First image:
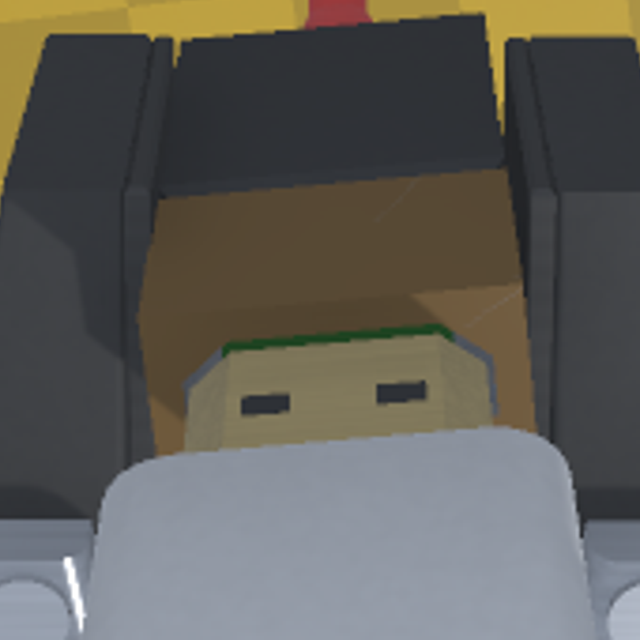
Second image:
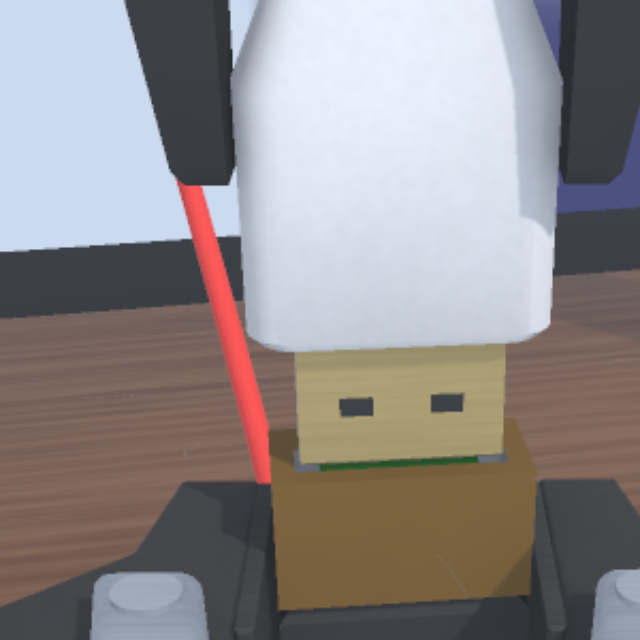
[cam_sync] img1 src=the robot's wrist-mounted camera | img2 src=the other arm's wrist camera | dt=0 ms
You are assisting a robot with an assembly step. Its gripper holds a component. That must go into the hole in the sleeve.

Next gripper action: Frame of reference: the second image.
It's lined up and straight, so push it straight in.

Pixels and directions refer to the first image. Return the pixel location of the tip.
(338, 381)

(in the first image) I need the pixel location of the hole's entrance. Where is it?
(339, 381)

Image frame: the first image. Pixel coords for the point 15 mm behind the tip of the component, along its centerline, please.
(338, 619)

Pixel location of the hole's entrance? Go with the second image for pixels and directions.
(398, 450)

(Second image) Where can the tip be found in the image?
(398, 447)

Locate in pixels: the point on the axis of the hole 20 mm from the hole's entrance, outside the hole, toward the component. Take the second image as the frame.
(396, 164)

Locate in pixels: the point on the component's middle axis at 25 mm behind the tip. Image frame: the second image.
(396, 79)

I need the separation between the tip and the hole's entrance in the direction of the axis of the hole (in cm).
0.02 cm

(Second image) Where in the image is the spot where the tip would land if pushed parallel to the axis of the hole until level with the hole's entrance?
(398, 449)

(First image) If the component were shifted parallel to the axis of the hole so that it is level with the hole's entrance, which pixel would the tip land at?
(338, 379)
